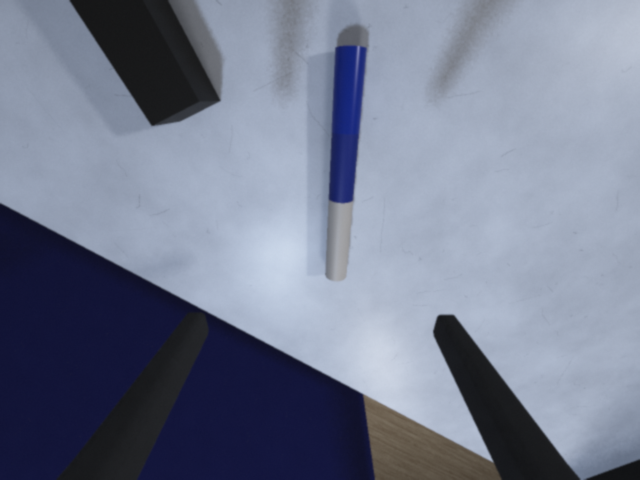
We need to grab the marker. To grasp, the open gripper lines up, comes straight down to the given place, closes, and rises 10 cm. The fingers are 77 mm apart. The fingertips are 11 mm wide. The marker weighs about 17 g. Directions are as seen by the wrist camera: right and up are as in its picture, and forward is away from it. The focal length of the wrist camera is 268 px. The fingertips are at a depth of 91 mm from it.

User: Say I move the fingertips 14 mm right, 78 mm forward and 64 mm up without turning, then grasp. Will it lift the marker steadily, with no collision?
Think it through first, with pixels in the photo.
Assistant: Open fingertips: (281, 182) and (403, 183)
Their height above the table: 8 mm
Way in: clear.
The fingers overlap it by 8 mm from their tips.
Width at the pads: 15 mm
Once gripped, the pads press on it about 5° from head-on.
Weight: about 17 g
Center of mass: (341, 183), 0 mm horizontally from the middle of where it's gripped
The pads can hold that.
Answer: Yes.

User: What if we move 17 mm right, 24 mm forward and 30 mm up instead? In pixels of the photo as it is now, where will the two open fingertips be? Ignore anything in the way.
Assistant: (270, 234) and (450, 235)

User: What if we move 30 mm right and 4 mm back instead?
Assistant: (293, 325) and (530, 327)

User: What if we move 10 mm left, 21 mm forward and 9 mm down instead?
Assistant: (203, 327) and (388, 329)

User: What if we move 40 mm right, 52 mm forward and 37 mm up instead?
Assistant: (323, 223) and (468, 223)

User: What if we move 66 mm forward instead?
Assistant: (254, 287) and (386, 288)

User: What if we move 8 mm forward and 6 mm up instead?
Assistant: (215, 300) and (426, 302)

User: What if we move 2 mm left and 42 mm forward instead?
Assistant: (238, 297) and (394, 298)

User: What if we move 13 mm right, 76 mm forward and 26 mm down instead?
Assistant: (278, 325) and (402, 326)
